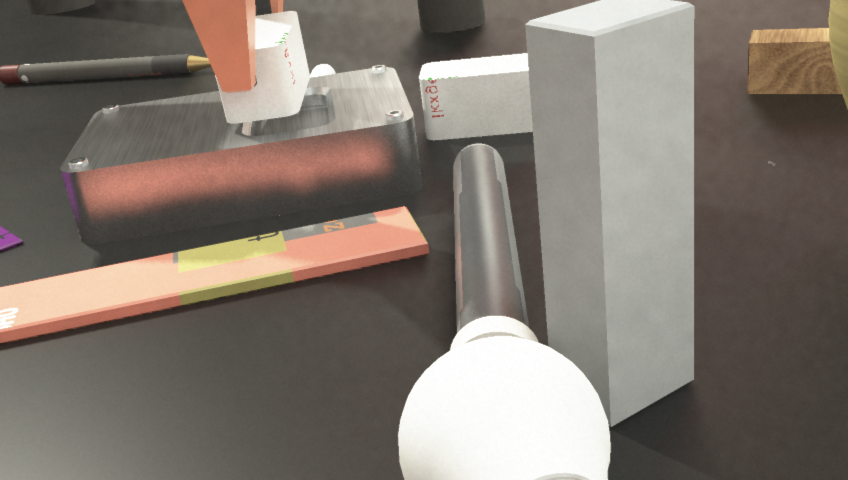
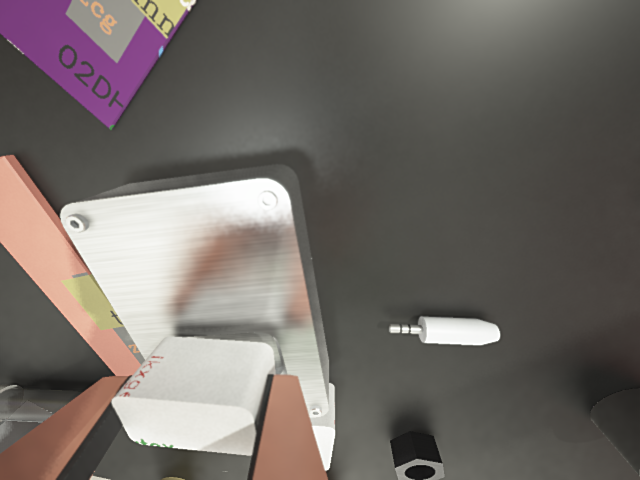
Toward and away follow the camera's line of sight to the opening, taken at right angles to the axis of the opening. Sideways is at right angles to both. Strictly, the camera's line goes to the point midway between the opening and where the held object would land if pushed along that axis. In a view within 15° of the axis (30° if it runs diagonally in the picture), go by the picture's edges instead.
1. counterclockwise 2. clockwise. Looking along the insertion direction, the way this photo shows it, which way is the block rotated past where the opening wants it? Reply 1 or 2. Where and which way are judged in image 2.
2

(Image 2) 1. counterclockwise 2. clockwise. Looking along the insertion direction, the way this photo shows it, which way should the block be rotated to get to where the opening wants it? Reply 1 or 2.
1

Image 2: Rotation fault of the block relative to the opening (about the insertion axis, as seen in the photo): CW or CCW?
CW

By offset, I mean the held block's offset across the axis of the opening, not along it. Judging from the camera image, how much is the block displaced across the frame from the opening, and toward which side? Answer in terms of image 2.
1.4 mm toward the left

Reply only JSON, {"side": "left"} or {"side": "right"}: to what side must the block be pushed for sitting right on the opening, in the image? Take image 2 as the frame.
{"side": "right"}

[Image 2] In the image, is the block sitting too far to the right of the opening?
No

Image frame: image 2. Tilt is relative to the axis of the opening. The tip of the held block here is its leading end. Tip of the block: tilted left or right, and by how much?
Right by 3.3°

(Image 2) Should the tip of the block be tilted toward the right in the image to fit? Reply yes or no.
no

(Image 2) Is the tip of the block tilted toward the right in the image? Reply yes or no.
yes

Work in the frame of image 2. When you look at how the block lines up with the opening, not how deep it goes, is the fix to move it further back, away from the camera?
Yes

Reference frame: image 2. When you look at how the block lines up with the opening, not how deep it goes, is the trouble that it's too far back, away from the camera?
No
